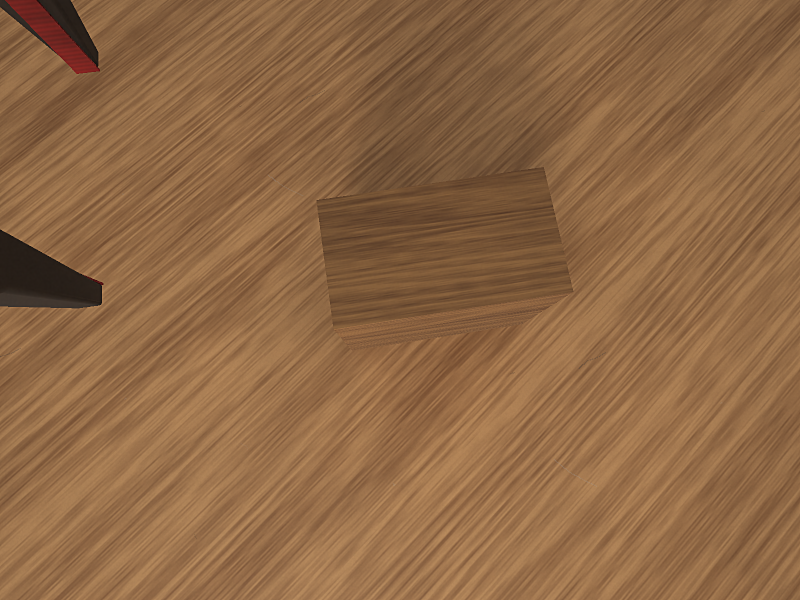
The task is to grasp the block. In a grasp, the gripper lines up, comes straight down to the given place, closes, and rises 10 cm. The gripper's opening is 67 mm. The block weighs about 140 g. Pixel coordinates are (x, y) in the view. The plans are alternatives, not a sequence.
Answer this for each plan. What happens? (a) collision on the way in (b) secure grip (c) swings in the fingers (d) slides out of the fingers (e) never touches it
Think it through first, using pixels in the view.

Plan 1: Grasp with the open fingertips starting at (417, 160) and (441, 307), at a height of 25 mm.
Way in: a finger hits the block at (463, 283).
Answer: a

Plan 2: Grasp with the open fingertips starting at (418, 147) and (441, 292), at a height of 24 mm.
Way in: a finger hits the block at (463, 263).
Answer: a
